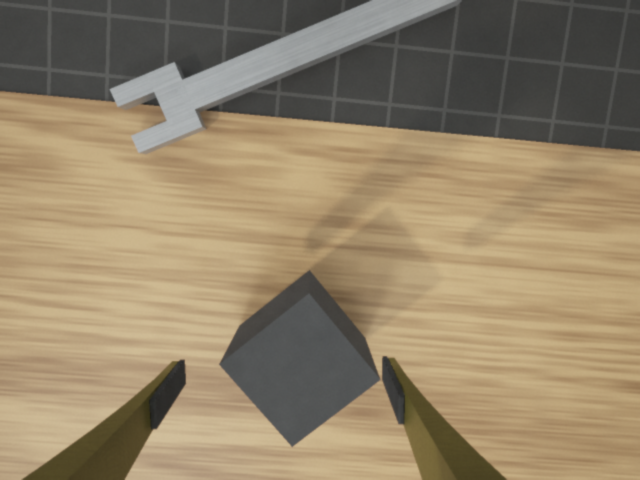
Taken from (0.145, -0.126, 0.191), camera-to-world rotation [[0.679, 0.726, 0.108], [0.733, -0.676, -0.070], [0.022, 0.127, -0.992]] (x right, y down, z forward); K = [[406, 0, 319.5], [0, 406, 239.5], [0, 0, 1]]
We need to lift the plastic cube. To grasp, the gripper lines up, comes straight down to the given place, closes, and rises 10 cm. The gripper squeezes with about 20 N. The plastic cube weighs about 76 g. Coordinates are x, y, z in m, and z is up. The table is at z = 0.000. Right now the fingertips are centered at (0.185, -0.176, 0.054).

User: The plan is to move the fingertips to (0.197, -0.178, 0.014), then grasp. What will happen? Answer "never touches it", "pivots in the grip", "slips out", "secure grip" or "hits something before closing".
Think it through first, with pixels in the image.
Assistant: Open fingertips: (229, 351) and (380, 348)
Their height above the table: 0.014 m
Way in: clear.
The fingers overlap it by 0.030 m from their tips.
Width at the pads: 0.058 m
Once gripped, the pads press on it about 15° from head-on.
Weight: about 76 g
Center of mass: (301, 349), 0.004 m horizontally from the middle of where it's gripped
The pads can hold that.
Answer: secure grip

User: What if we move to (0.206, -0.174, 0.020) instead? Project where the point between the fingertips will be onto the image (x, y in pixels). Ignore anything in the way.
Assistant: (325, 363)

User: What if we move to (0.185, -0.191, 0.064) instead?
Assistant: (249, 411)

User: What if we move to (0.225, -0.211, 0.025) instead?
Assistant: (292, 454)

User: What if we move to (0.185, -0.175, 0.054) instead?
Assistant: (286, 365)

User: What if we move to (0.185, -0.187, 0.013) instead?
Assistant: (273, 344)

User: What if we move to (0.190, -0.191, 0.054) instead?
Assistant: (264, 404)
